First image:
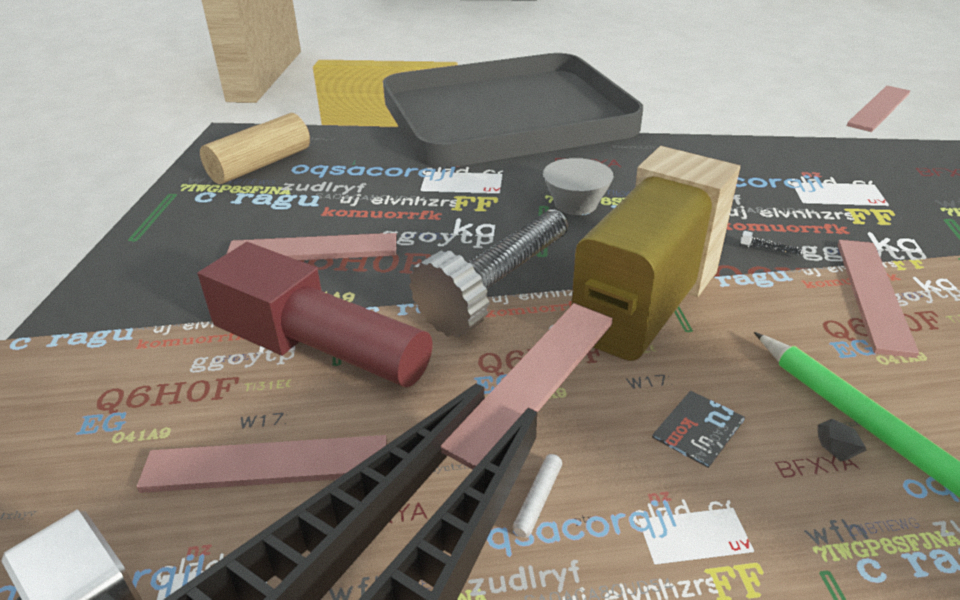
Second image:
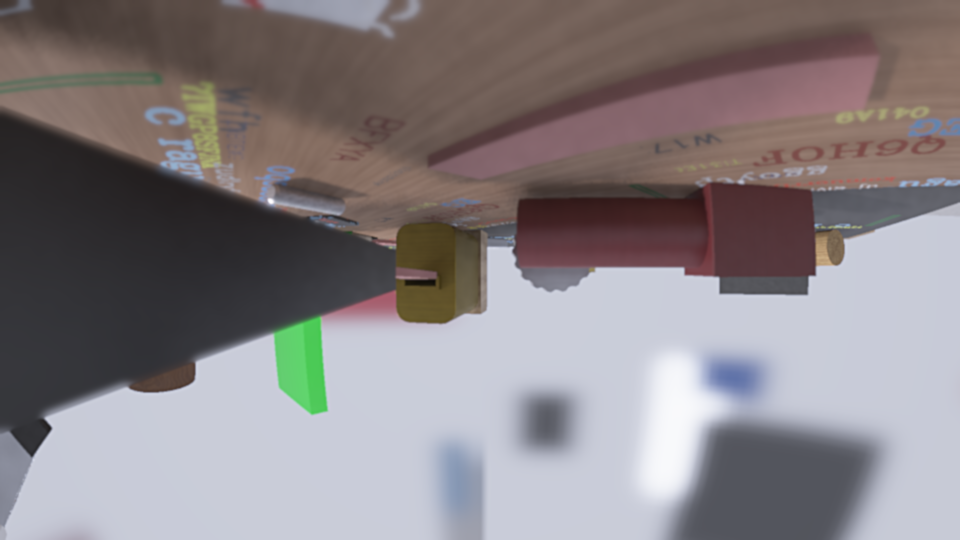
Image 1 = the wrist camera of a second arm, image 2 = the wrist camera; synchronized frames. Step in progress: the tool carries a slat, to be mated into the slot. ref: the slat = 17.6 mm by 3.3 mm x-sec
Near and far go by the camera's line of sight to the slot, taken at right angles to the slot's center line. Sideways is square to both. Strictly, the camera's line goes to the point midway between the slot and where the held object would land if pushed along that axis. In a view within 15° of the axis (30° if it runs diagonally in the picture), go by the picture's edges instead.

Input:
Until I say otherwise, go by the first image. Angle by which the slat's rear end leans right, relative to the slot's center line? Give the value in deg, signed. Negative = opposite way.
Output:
0
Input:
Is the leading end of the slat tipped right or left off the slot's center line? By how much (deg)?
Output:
0 degrees
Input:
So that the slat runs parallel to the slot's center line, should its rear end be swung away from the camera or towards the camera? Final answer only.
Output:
towards
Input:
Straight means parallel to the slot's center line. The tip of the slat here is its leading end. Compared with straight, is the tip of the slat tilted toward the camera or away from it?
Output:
The tip is tilted 3° toward the camera.
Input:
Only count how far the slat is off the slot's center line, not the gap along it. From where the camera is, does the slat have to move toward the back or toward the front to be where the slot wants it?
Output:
front
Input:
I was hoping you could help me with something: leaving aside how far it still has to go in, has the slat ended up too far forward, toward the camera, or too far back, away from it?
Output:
back
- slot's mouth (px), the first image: (607, 299)
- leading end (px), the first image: (592, 313)
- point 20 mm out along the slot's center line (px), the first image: (585, 324)
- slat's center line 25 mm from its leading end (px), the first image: (561, 348)
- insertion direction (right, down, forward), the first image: [0.56, -0.51, 0.65]
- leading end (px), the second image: (420, 275)
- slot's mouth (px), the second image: (419, 282)
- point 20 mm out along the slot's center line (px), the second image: (405, 283)
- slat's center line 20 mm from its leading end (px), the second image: (406, 274)
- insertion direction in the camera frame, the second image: [0.18, 0.00, 0.98]
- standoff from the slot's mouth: 7.3 mm
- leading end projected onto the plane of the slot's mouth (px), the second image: (424, 275)
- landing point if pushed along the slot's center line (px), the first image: (600, 304)
